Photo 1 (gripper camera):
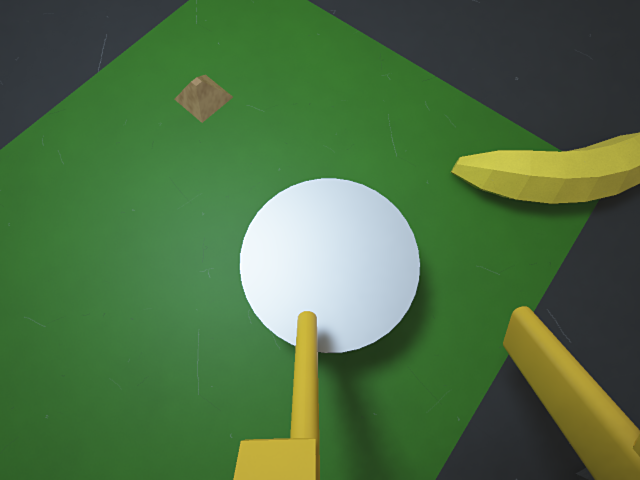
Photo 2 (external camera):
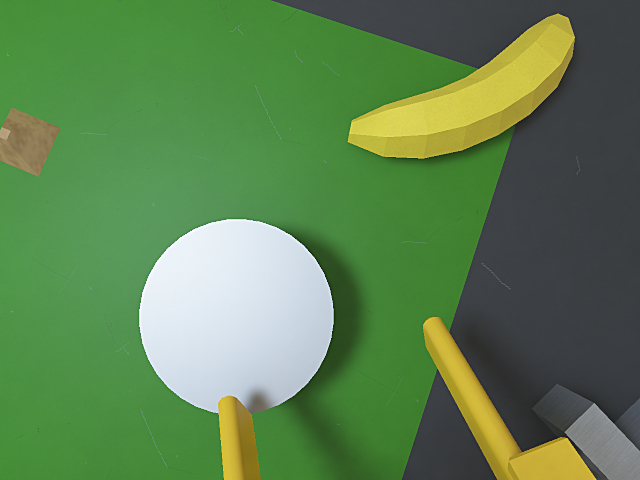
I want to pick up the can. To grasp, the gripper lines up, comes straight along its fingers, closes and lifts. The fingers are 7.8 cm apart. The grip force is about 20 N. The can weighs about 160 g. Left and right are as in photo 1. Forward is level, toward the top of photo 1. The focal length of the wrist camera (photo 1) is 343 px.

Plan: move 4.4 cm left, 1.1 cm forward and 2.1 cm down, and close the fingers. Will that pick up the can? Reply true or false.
false

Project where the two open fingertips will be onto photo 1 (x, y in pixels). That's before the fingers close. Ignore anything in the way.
(224, 310) and (387, 306)

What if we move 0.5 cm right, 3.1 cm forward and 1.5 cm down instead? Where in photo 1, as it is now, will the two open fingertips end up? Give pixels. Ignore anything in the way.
(326, 265) and (488, 262)

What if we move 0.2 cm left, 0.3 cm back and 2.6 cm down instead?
(312, 340) and (474, 336)

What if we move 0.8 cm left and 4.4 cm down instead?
(302, 335) and (448, 332)

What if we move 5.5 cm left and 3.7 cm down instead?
(209, 335) and (361, 331)

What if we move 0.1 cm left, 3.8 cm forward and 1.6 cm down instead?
(315, 252) and (473, 249)

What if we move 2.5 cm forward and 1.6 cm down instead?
(317, 277) and (479, 274)

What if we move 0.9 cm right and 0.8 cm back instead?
(340, 352) and (532, 347)
